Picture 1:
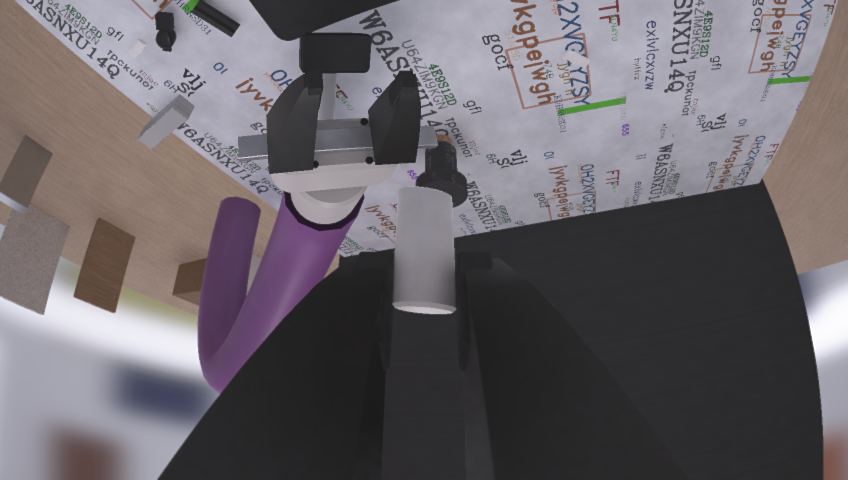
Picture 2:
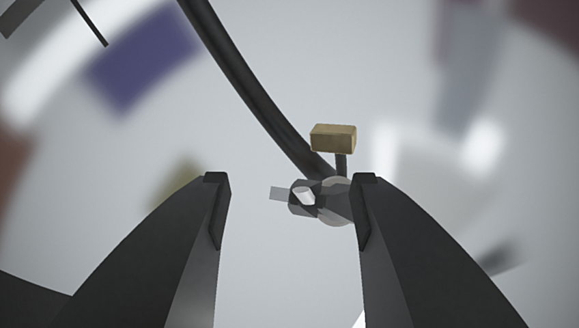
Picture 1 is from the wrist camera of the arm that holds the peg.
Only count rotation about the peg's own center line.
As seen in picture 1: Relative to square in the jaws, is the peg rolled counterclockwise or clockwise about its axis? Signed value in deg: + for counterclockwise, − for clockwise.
-12.7
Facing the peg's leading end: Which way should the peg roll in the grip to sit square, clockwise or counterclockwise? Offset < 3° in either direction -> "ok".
Clockwise
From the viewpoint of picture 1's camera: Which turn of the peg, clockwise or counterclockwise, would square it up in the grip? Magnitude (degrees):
Counterclockwise, 12.7°
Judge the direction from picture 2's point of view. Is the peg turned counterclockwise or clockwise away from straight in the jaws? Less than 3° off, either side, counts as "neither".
Counterclockwise
